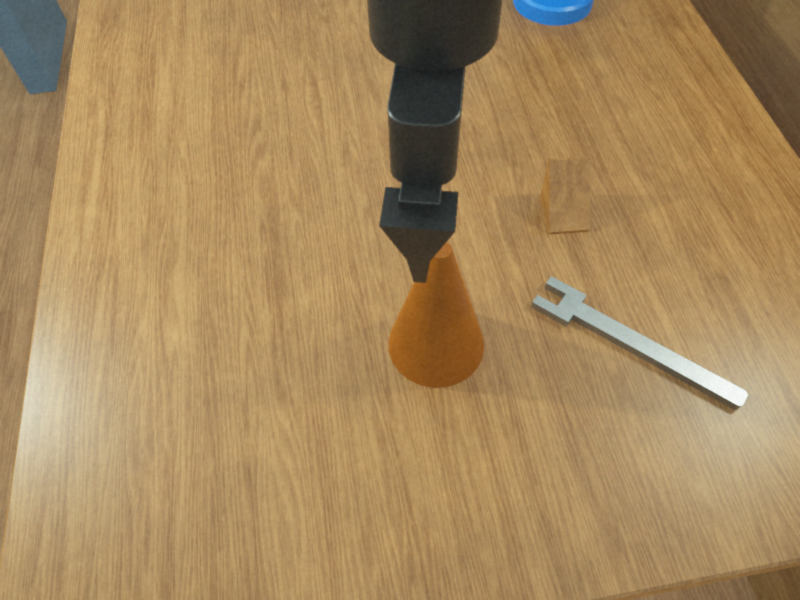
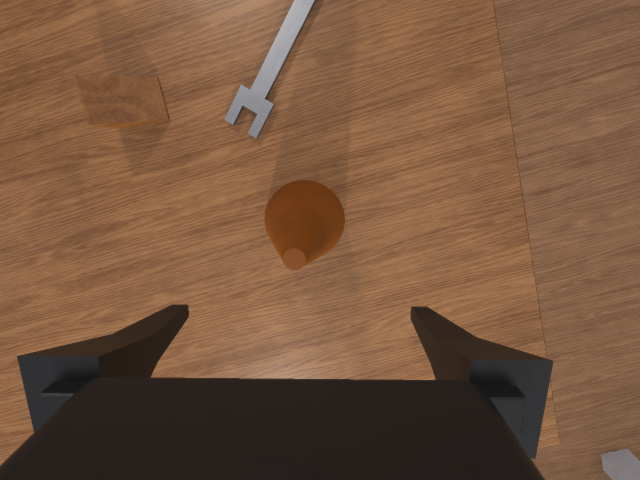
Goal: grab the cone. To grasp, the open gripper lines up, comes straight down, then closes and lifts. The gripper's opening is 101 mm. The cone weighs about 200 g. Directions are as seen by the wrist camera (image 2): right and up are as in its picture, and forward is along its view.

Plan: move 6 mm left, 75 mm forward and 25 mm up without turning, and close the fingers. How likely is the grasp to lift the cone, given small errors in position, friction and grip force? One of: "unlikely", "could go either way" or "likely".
likely
